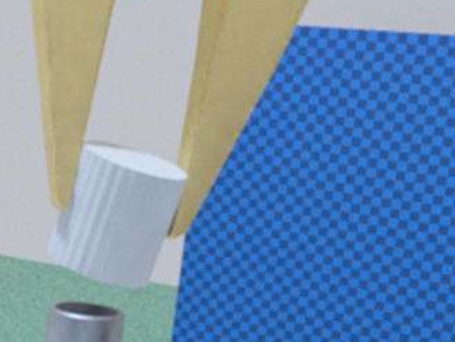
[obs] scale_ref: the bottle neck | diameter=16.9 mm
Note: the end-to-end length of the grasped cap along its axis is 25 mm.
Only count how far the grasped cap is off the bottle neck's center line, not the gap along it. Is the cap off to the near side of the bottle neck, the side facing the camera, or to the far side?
far
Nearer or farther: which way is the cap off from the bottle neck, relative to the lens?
Farther
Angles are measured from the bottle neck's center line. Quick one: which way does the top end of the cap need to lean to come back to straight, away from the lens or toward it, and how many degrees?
Away from the lens, 7°
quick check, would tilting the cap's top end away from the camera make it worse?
no
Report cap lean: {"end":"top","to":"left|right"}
{"end":"top","to":"right"}
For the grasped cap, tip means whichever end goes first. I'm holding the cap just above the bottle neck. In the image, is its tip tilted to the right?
No
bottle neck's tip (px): [86, 309]
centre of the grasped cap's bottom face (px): [97, 264]
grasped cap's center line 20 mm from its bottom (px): [127, 180]
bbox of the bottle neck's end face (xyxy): [48, 300, 125, 318]
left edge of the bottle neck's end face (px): [48, 304]
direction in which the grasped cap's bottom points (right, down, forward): [-0.28, 0.90, 0.33]
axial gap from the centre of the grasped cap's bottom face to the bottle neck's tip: 9 mm
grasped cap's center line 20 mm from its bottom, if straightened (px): [108, 174]
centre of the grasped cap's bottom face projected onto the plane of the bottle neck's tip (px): [93, 305]
